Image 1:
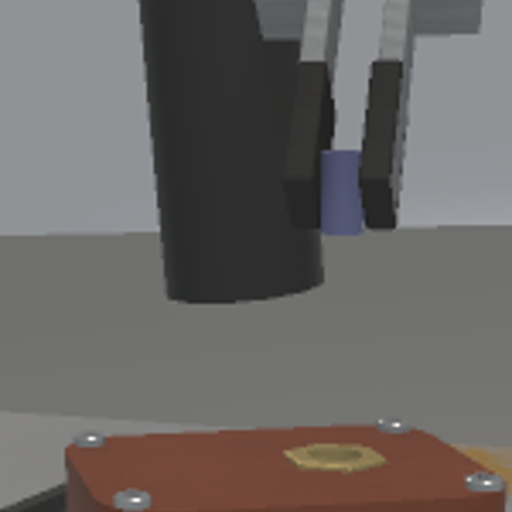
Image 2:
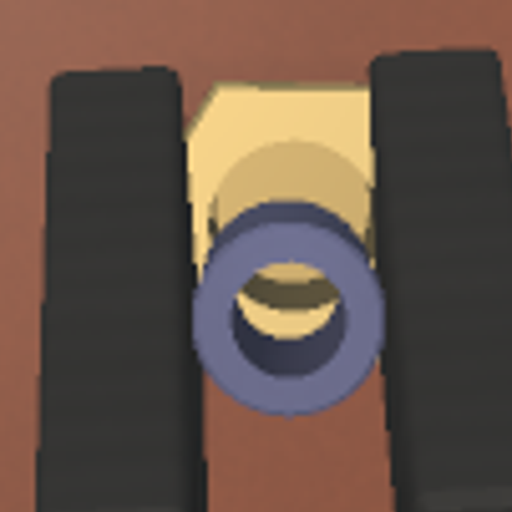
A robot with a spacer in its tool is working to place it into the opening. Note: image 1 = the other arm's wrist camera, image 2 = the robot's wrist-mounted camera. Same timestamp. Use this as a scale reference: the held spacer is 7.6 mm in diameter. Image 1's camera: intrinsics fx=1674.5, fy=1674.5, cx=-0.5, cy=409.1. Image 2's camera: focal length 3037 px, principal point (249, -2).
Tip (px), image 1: (342, 233)
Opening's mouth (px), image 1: (334, 454)
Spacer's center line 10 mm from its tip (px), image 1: (343, 175)
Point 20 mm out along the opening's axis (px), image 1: (337, 344)
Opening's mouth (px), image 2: (294, 226)
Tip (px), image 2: (287, 286)
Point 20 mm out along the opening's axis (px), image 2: (297, 255)
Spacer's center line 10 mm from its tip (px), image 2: (288, 309)
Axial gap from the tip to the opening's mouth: 39.9 mm
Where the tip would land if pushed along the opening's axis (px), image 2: (284, 220)
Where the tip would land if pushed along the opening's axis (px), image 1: (337, 454)
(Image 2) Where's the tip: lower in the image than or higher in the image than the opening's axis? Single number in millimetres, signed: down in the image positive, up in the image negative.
-0.3
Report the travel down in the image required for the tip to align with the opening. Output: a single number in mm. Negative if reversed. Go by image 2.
0.3
